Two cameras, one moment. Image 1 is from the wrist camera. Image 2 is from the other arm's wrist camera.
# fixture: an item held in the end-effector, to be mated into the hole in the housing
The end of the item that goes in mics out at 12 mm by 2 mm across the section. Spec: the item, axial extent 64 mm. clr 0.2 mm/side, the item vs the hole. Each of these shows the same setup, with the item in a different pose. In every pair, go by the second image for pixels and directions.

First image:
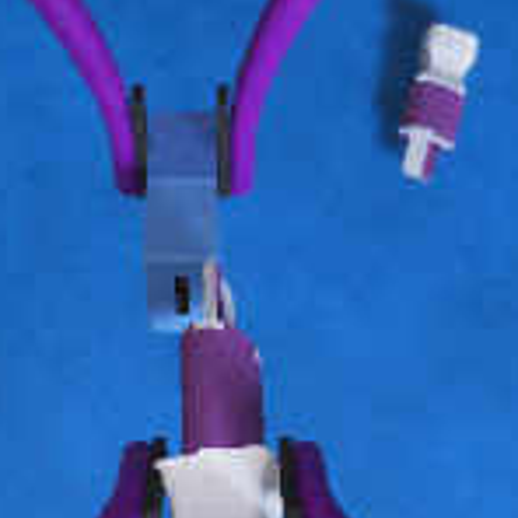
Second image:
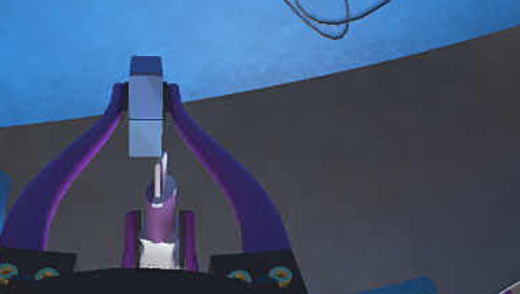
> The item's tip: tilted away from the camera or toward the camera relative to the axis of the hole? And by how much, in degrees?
0°
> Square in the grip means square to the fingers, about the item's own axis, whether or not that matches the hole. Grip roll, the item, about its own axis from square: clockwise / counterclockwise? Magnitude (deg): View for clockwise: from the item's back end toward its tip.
15° counterclockwise
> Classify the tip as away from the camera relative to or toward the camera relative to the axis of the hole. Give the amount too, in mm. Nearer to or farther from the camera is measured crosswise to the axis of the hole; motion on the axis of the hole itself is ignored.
8.8 mm toward
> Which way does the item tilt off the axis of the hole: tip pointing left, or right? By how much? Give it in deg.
2° left
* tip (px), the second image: (161, 157)
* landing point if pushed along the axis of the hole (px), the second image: (161, 154)

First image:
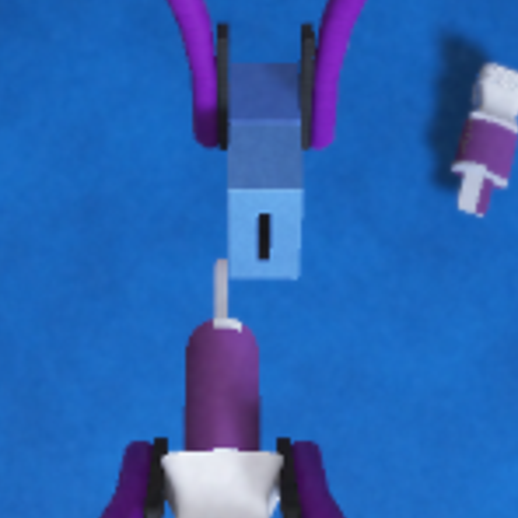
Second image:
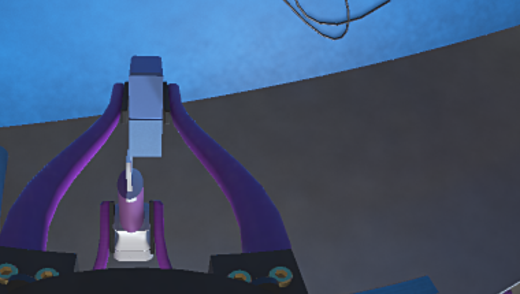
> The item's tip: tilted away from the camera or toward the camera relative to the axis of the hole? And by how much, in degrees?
6° toward
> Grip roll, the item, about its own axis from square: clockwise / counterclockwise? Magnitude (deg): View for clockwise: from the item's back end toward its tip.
0°
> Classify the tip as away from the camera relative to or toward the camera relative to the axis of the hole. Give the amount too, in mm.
2.0 mm away
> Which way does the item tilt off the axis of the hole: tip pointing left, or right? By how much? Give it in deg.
2° left
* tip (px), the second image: (128, 156)
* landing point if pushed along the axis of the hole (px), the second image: (128, 141)

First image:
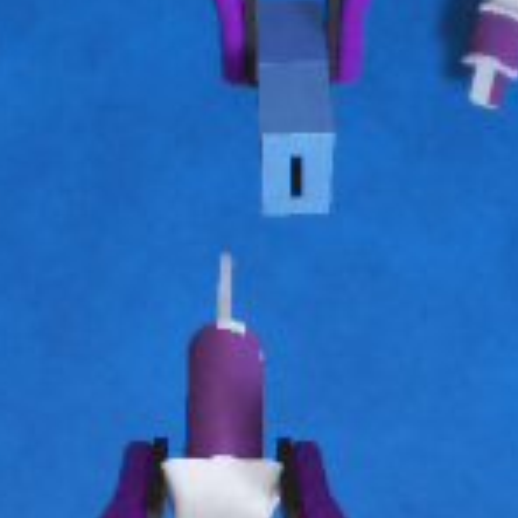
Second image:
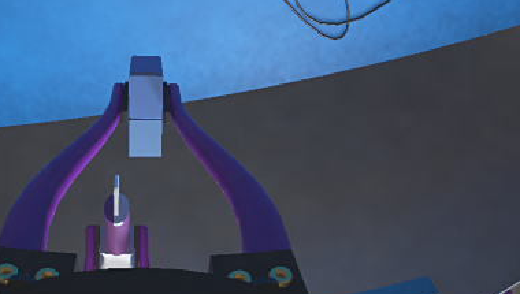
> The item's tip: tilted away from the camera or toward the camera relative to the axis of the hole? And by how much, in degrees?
3° toward
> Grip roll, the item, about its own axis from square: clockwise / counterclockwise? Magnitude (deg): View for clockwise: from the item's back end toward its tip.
0°
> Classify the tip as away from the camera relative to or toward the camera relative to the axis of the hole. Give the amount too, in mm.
0.4 mm away
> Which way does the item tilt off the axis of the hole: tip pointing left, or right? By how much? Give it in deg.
1° right
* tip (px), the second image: (116, 181)
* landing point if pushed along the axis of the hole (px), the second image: (115, 143)

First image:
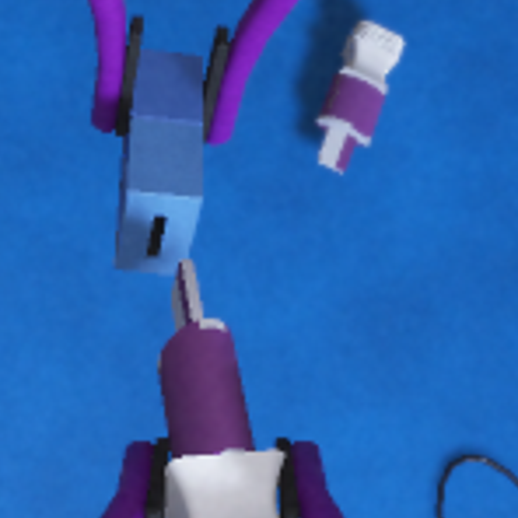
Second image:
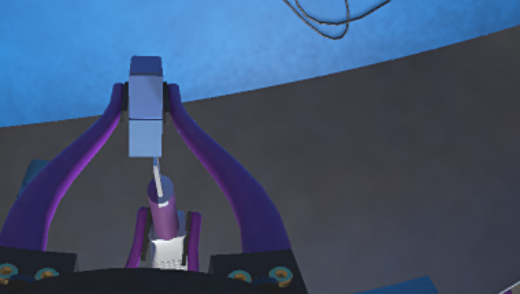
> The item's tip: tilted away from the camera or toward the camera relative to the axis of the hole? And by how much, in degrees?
0°
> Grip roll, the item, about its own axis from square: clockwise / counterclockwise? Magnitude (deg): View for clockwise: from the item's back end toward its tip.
11° clockwise
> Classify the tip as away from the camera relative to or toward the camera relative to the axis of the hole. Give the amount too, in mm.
0.5 mm toward
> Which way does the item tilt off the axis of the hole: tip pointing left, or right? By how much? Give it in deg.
10° left
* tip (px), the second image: (155, 160)
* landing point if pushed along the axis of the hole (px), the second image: (155, 144)

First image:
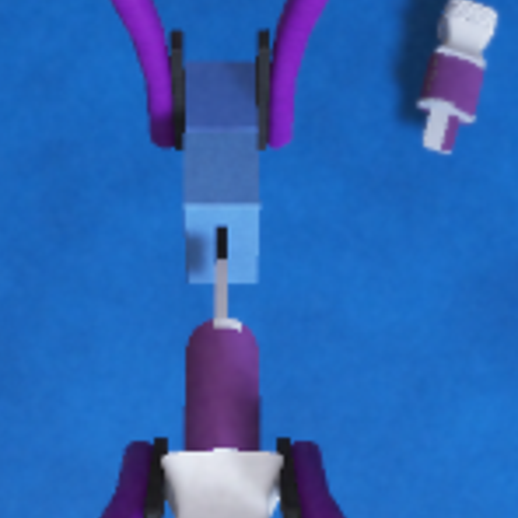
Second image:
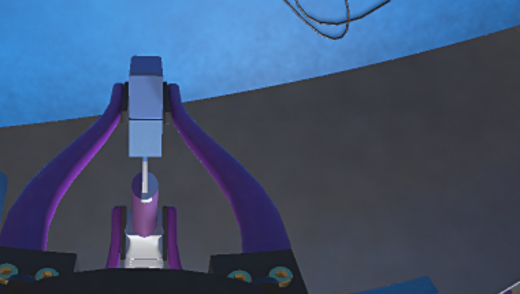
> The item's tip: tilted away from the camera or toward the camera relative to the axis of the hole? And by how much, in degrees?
0°
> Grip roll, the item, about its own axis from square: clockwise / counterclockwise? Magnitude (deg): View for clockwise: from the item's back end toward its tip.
0°
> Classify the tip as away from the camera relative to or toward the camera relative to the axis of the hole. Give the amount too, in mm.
0.0 mm
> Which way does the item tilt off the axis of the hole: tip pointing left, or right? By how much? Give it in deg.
0°
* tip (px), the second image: (145, 155)
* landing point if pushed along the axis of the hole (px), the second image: (145, 143)

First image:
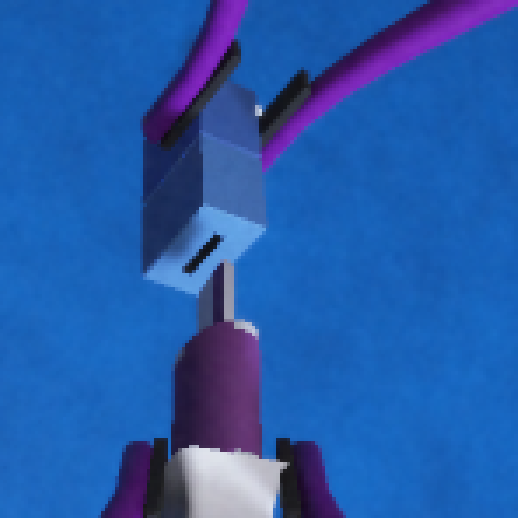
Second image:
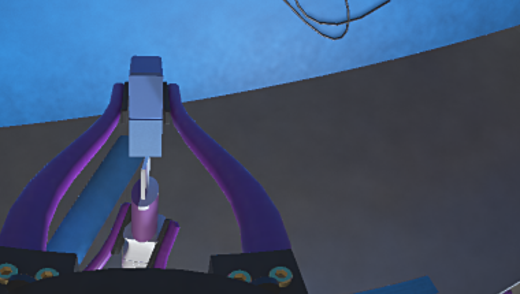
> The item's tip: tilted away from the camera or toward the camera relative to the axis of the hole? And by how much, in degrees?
3° toward
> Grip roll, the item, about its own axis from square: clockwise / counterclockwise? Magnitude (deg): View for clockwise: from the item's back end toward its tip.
23° clockwise
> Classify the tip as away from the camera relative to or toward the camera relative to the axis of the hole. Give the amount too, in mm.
3.9 mm toward
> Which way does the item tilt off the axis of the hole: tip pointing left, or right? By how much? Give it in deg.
0°
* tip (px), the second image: (145, 162)
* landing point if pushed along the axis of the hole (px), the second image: (145, 148)
